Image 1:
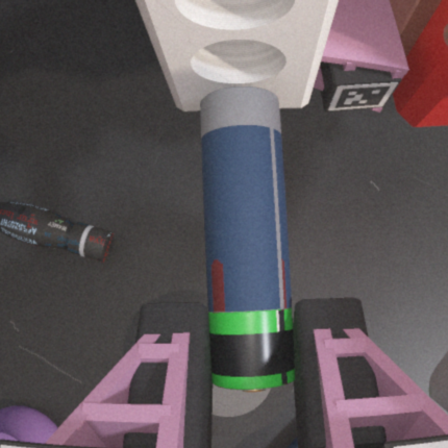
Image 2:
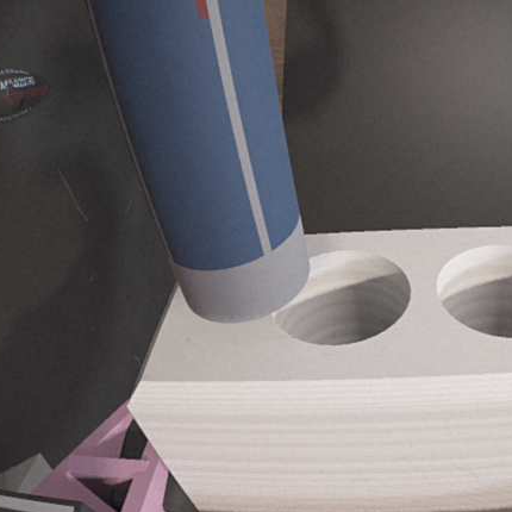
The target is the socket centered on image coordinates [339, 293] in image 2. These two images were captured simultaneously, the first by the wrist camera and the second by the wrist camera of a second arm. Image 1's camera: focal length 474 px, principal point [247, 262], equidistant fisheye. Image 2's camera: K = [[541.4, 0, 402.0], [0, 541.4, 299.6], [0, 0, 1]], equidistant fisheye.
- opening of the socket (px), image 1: [238, 63]
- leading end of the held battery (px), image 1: [239, 101]
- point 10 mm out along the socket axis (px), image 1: [240, 118]
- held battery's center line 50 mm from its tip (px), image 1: [253, 382]
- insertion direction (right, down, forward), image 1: [-0.03, -1.00, 0.07]
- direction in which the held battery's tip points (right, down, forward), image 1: [-0.05, -1.00, 0.06]
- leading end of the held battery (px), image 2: [246, 279]
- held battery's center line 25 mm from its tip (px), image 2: [187, 58]
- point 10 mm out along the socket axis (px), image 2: [328, 216]
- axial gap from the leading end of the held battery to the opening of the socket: 2.5 mm
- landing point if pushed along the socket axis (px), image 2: [251, 296]
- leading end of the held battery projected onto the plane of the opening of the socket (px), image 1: [239, 88]
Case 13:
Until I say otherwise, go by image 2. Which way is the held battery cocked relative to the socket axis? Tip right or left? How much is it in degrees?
right, 1.1°
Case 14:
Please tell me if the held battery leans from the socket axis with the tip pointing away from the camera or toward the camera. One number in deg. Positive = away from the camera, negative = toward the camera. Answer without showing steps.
1.1
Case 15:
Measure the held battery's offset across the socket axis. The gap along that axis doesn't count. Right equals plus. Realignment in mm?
9.6 mm
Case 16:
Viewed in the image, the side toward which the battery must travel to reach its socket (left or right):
Right
